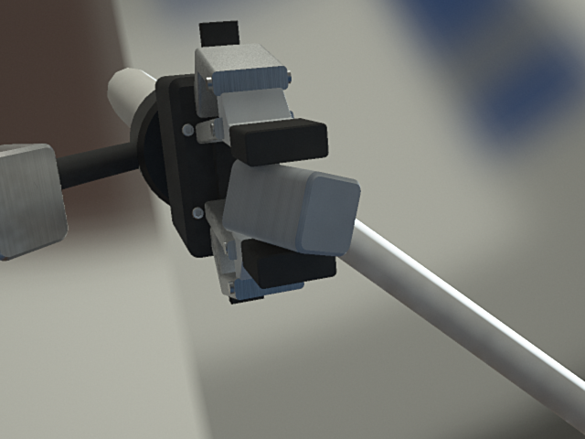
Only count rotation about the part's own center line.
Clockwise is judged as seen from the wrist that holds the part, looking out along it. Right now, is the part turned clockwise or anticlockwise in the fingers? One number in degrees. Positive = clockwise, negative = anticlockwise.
-19
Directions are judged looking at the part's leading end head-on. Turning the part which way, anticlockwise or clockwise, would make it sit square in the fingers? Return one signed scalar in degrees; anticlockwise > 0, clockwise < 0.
19
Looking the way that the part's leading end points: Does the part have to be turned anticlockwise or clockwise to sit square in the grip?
clockwise
